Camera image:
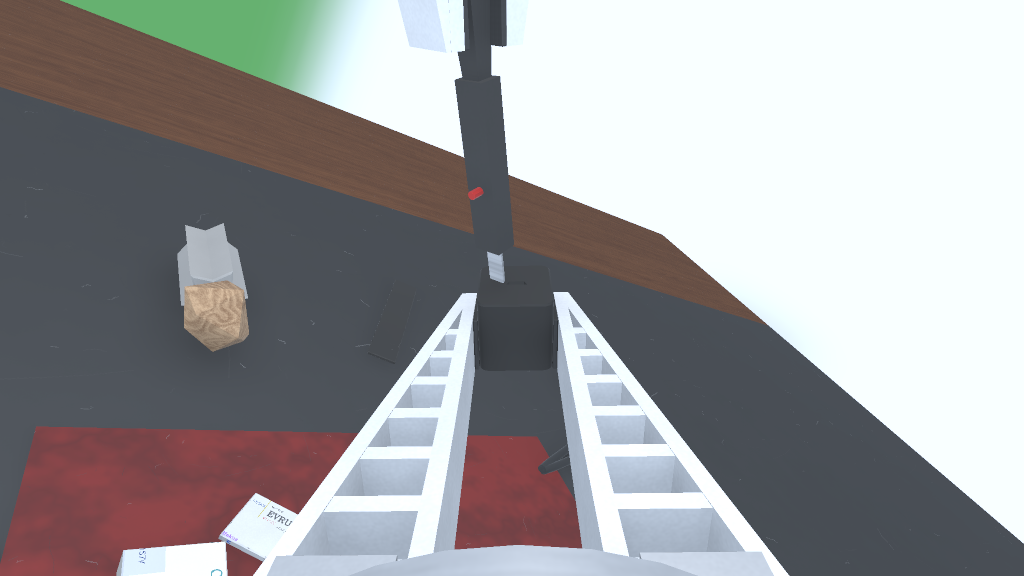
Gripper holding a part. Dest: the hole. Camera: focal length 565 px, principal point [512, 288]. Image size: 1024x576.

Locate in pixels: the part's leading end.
[498, 279]
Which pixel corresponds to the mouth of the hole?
[516, 282]
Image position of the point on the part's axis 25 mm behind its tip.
[490, 202]
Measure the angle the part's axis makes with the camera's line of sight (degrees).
57
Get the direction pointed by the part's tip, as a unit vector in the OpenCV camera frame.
[0.07, 0.83, 0.56]
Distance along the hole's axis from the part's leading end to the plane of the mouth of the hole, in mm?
1.0 mm
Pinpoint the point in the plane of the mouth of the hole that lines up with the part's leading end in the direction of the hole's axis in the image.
[498, 282]
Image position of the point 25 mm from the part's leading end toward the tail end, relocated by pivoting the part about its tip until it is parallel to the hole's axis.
[496, 199]
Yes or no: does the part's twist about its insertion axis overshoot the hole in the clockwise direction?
Yes
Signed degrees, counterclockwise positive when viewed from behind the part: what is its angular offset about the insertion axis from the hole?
-38
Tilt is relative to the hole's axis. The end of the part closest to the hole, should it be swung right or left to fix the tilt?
It should be swung left.
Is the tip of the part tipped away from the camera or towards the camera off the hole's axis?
away
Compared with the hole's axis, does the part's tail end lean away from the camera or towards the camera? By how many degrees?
4° towards
